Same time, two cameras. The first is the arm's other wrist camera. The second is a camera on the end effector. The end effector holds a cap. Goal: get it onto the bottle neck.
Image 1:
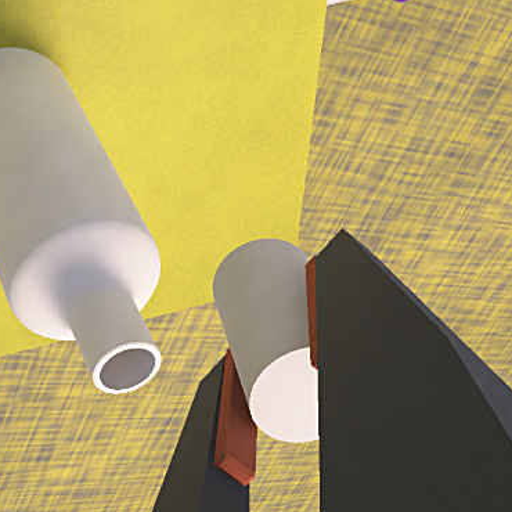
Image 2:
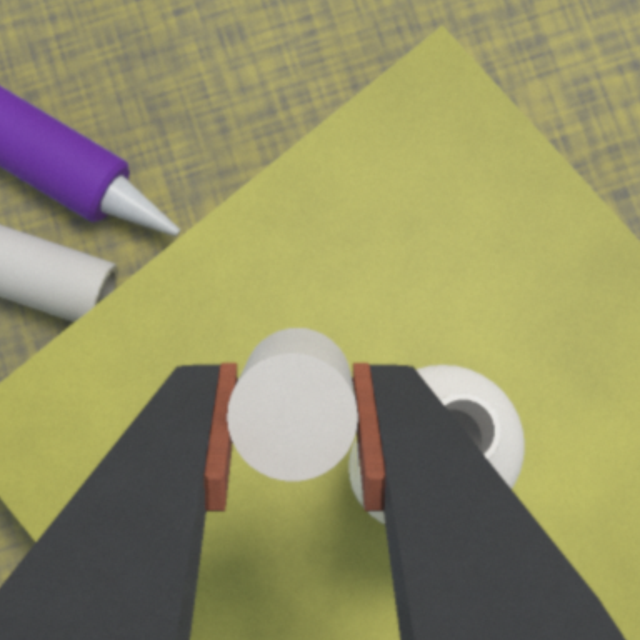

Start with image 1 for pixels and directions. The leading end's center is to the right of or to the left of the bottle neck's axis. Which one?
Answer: right
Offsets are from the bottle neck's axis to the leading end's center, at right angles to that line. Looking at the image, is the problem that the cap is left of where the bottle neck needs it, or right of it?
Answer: It's right of it.
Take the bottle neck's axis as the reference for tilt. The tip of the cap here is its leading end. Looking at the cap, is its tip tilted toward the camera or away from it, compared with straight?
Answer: away
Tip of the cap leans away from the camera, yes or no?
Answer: Yes
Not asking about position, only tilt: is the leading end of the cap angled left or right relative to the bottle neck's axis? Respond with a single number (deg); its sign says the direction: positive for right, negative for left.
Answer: 7
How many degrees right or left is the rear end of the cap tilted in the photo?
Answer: 7° left.
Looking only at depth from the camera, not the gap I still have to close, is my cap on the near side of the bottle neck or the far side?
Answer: It's on the near side.
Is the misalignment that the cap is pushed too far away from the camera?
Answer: No
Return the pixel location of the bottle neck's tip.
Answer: (127, 369)
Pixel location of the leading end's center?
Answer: (262, 282)
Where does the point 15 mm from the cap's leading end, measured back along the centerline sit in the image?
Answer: (285, 339)
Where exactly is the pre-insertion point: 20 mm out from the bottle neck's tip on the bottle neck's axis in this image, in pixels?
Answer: (174, 469)
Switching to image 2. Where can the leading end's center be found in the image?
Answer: (297, 381)
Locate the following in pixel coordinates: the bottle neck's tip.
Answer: (463, 430)
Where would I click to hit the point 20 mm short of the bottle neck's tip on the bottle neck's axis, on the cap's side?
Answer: (487, 413)
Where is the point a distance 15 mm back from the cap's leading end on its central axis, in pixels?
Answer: (294, 399)
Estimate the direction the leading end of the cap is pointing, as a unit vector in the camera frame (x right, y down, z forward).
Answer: [0.02, -0.15, 0.99]
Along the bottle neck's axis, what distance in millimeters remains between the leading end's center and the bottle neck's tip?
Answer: 2.3 mm
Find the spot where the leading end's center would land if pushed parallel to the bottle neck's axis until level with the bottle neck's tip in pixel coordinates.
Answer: (297, 383)
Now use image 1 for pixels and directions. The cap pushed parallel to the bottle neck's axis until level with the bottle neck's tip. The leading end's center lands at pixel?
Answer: (256, 272)
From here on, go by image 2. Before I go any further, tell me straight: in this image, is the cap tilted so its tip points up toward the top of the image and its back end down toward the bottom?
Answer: Yes
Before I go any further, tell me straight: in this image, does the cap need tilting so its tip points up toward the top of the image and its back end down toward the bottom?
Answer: No
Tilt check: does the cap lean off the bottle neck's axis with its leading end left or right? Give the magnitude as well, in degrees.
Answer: 1° right
